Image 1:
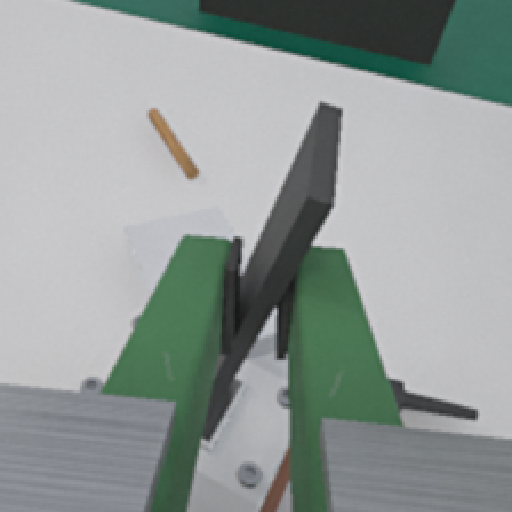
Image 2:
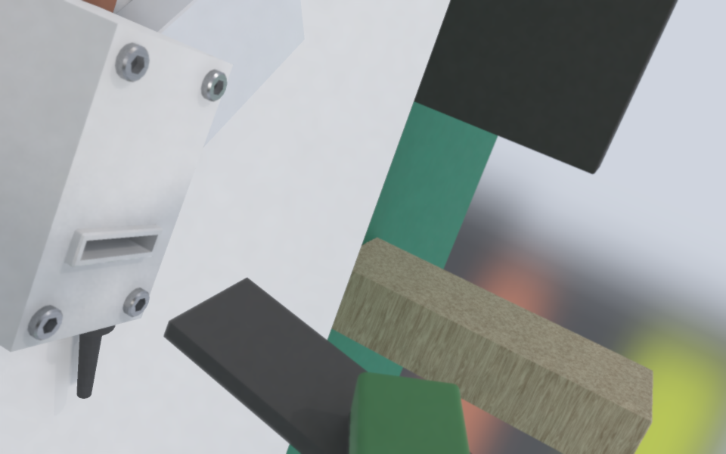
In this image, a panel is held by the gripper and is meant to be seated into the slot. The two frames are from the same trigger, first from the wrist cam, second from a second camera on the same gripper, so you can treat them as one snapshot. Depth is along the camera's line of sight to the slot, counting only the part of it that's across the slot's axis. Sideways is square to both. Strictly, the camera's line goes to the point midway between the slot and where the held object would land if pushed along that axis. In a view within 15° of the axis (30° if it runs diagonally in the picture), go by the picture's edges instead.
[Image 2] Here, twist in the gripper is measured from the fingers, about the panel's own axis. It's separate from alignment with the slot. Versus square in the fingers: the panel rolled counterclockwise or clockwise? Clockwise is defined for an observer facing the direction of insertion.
Clockwise
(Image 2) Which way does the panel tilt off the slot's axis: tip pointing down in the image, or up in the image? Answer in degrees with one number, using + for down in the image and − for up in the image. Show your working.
Tip at (207, 304)
30 mm back along its center line: (335, 408)
If it were straight, that would be at (348, 383)
The difference has a component of 28.4 px down in the image
At about 6.04 px/mm, that's 28.4 / 6.04 = 4.7 mm
Its tail end leans asin(4.7 / 30) = 9° that way, so its tip points up in the image
=> -9
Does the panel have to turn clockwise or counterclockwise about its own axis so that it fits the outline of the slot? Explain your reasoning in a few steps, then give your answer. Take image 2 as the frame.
Across its tip, its midline runs from (204, 311) to (210, 297)
Matched to the slot, that would run from (202, 312) to (212, 296)
So it's rolled about 17° counterclockwise
=> Clockwise
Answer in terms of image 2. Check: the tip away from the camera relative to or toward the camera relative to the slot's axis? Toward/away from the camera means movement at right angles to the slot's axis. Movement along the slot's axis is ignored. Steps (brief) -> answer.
Image 2: tip at (207, 304), slot at (121, 246)
Image 1: tip at (210, 379), slot at (220, 408)
Let g be the gap along the axis, d the offset away from image 2's camera, and s the offset downward in image 2
s ≈ 1.6 mm
In image 2 it looks 18.0 mm out along the axis: 0.83 g + 0.55 d = 18.0
In image 1 it looks -3.6 mm across the axis (right is positive): 0.66 d + 0.75 s = -3.6
Solving: g = 26.5 mm, d = -7.3 mm
=> Toward
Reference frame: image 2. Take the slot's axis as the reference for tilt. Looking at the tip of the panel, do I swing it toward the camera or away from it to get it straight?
Away
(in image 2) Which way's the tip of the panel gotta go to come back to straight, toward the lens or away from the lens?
Away
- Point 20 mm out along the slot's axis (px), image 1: (226, 372)
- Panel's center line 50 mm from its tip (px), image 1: (270, 261)
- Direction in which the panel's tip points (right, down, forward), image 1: [-0.23, 0.59, 0.77]
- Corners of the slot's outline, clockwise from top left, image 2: (86, 240), (158, 234), (152, 252), (80, 260)
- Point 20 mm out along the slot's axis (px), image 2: (199, 290)
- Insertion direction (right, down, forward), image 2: [-0.86, -0.41, 0.29]
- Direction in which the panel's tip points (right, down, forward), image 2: [-0.79, -0.56, 0.26]
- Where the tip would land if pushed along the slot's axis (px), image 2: (98, 243)
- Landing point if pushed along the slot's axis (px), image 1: (204, 426)
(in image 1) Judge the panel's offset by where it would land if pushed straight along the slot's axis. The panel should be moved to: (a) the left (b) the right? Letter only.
b
